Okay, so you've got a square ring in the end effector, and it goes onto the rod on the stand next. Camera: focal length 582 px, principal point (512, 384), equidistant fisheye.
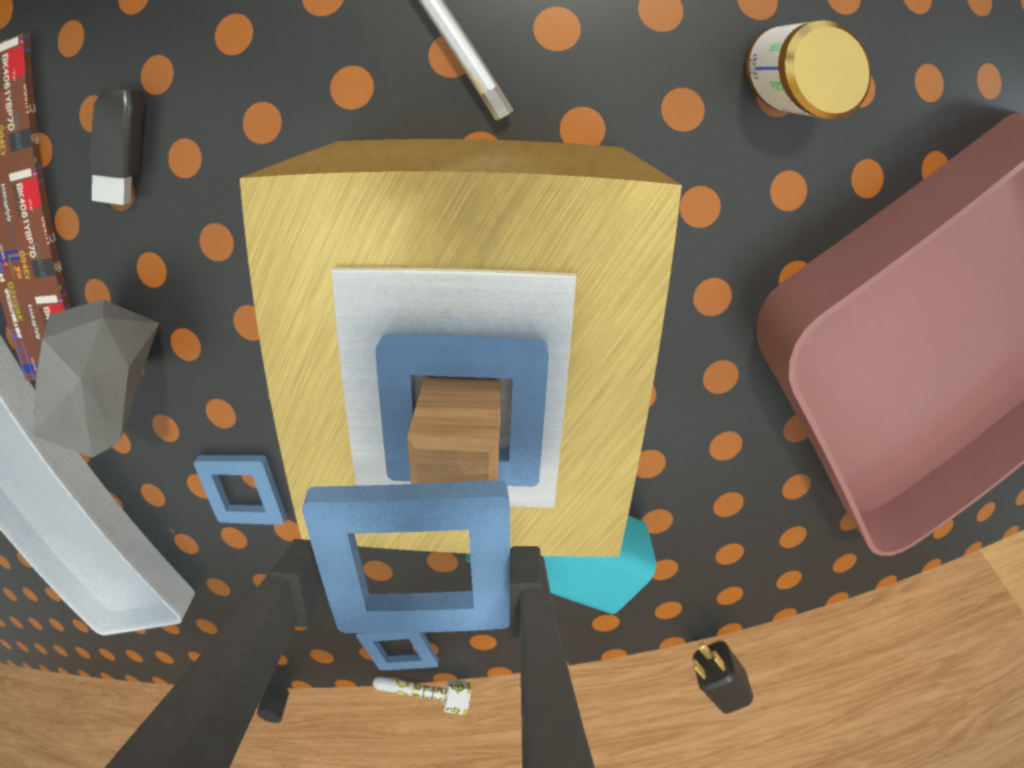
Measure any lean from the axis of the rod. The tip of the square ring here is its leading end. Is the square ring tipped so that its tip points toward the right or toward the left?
Its tip points toward the left.

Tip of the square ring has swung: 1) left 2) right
1

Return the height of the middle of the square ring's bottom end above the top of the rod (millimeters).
8.7

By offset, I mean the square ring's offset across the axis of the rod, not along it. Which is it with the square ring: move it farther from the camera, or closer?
Move it closer to the camera, 15.4 mm.

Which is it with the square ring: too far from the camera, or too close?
Too far from the camera, 15.4 mm.

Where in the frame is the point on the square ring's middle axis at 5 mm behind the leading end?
(413, 573)

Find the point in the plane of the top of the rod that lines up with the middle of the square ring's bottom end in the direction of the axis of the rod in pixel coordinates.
(420, 528)

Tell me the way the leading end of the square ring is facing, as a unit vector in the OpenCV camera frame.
[-0.09, -0.47, 0.88]

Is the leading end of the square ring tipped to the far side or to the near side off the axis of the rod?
Far side

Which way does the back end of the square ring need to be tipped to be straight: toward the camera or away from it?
The back end needs to be tipped away from the camera.

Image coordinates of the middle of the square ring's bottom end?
(414, 556)

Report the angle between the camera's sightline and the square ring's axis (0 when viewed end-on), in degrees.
45

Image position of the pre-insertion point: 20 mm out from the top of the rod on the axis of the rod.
(442, 548)

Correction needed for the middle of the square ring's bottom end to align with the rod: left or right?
Right

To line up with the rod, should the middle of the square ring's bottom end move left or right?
Right

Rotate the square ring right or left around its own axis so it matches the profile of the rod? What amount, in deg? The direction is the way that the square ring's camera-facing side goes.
2° right

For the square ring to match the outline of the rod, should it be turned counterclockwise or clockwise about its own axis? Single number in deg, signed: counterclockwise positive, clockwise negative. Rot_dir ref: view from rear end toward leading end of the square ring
-2

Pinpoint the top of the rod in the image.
(452, 479)

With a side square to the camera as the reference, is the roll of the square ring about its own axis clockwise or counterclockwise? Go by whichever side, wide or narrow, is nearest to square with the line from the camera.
Counterclockwise

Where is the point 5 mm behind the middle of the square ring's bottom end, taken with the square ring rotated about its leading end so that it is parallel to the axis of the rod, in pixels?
(411, 573)
